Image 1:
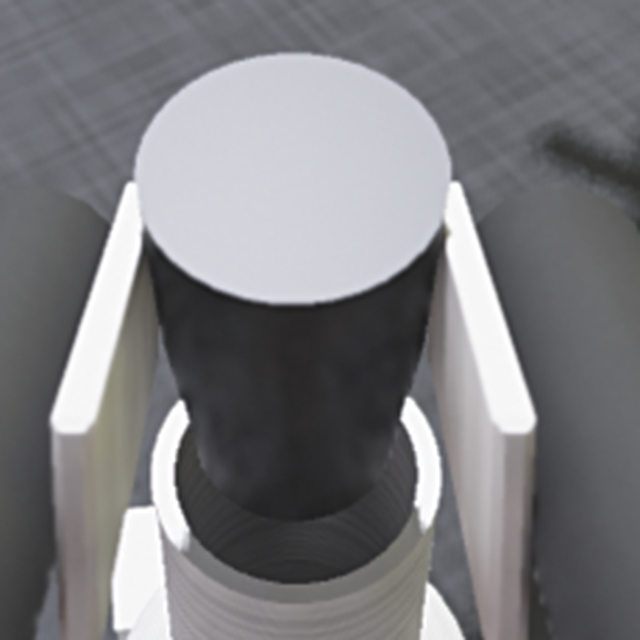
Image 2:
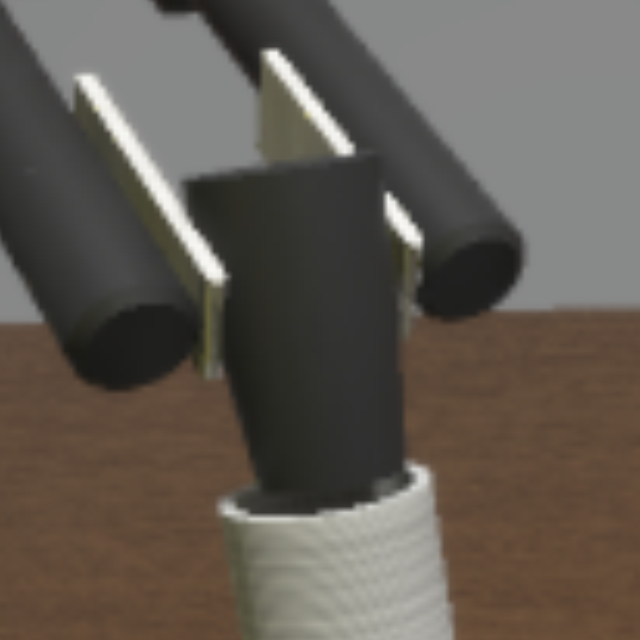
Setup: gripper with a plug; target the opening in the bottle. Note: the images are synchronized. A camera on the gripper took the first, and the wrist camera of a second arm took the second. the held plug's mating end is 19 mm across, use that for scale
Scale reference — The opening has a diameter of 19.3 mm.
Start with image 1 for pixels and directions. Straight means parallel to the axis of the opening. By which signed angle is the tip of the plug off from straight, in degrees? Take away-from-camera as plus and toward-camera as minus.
+3°
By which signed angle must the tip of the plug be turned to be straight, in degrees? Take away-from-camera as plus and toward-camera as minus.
-3°
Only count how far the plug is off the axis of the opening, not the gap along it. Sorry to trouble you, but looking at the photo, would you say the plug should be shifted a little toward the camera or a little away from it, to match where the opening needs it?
toward
